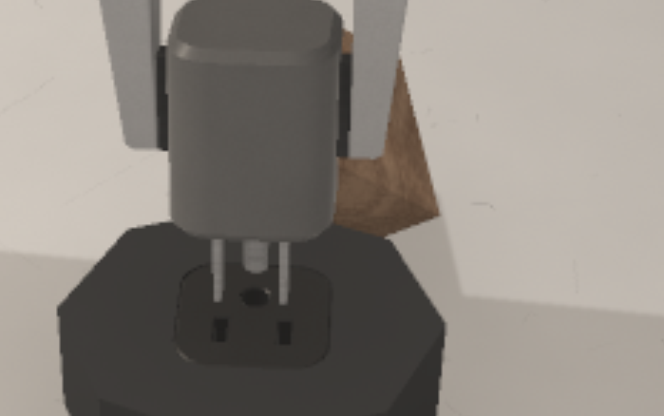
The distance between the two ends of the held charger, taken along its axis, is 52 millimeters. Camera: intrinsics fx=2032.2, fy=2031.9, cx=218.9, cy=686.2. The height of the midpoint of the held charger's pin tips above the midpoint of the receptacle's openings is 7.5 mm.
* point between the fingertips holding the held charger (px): (254, 150)
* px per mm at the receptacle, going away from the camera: 3.1
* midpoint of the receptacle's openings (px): (254, 314)
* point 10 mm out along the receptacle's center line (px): (254, 273)
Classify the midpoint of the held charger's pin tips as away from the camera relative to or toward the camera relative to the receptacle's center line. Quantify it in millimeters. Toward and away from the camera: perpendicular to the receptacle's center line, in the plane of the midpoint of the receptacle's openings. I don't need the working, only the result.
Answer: away, 0.1 mm
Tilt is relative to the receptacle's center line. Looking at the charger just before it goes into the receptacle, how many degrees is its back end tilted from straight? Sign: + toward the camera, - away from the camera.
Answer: -7.9°
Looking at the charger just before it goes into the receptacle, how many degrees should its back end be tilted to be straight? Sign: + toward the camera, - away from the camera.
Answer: +7.9°
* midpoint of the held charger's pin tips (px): (253, 283)
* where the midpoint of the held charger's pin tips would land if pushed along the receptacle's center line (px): (253, 314)
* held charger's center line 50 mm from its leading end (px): (255, 34)
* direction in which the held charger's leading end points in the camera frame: [0.00, 0.77, 0.64]
